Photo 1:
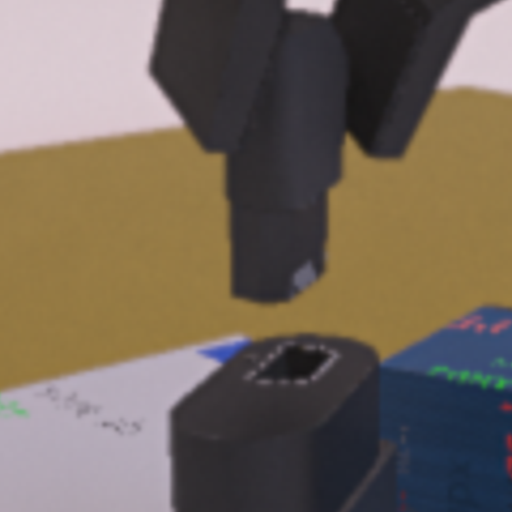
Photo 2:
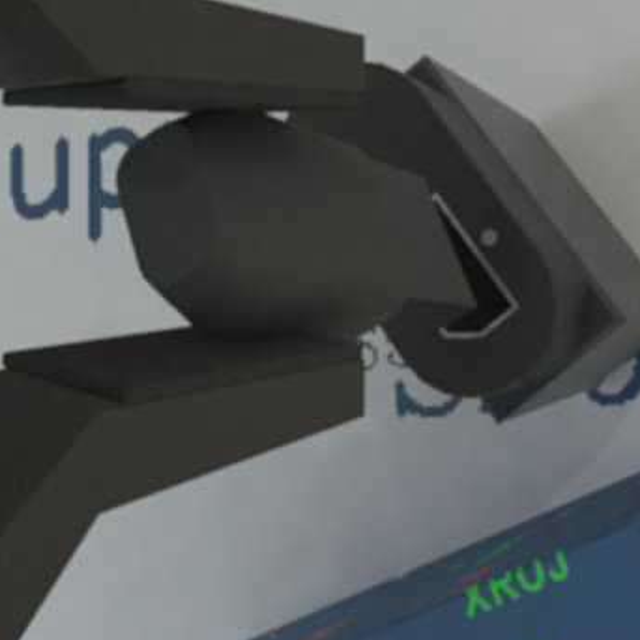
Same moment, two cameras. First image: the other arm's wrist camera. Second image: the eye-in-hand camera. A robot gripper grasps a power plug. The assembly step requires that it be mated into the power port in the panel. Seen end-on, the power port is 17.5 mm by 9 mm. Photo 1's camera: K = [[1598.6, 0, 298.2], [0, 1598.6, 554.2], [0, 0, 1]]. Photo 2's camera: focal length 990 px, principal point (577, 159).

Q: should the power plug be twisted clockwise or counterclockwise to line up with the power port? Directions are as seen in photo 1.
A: counterclockwise
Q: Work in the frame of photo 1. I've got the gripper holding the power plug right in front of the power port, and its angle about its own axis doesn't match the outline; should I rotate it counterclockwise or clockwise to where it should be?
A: Rotate it 10.2° counterclockwise.
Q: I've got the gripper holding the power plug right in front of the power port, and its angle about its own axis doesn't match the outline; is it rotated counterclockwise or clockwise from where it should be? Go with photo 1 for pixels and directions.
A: It's rotated 10.2° clockwise from where it should be.
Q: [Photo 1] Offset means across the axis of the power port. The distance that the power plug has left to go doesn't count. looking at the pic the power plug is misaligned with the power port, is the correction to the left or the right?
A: to the right
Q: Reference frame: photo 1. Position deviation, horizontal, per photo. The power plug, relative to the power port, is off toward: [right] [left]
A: Left
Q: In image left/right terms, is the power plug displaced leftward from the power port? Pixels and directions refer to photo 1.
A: Yes
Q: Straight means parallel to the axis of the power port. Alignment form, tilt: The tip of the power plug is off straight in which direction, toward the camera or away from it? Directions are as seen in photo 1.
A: The tip is off straight by 9.8° away from the camera.
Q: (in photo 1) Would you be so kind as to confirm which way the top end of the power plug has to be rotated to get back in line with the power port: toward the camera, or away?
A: Away
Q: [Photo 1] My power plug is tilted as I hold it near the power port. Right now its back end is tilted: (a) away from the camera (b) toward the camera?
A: b
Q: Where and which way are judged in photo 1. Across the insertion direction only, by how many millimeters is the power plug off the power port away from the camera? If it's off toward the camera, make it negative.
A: +0.7 mm
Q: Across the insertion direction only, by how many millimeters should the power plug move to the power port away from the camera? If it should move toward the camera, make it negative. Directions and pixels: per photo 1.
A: -0.7 mm
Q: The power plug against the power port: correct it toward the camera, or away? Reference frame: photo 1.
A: toward the camera
